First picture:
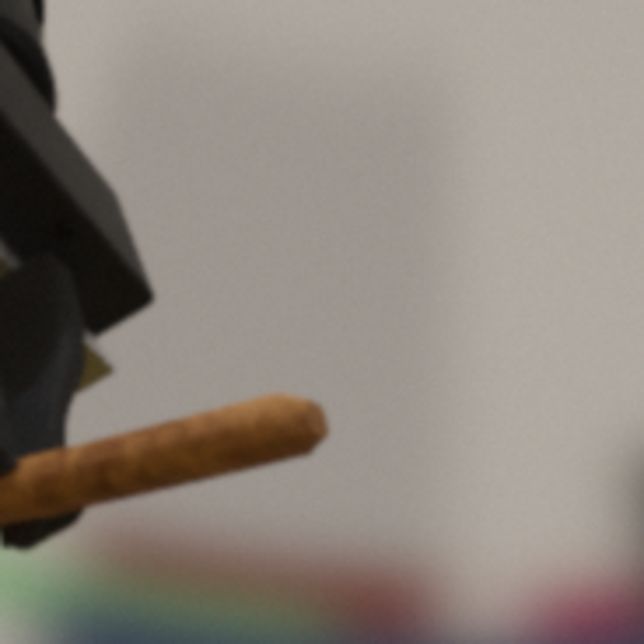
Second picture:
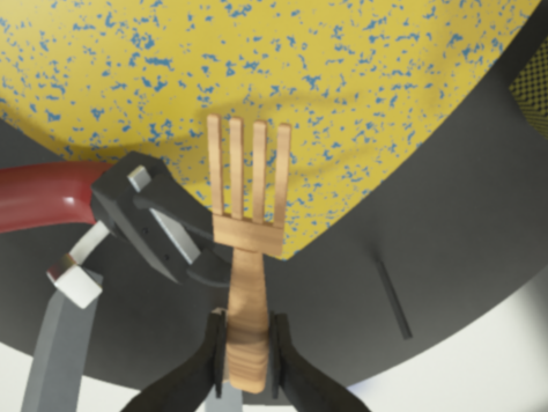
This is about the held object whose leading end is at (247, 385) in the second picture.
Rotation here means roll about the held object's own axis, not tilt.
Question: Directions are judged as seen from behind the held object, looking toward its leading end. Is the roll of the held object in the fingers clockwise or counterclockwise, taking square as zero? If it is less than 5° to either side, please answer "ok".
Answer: Clockwise

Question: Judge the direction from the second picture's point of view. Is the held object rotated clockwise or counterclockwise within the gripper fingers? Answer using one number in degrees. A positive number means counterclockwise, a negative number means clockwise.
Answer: -18

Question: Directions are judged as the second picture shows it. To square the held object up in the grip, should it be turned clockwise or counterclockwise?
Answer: Counterclockwise

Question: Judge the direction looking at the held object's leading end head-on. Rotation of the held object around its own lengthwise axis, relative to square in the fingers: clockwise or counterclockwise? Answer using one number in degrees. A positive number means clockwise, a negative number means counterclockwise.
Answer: -18

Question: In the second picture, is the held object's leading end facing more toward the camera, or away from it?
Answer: Away
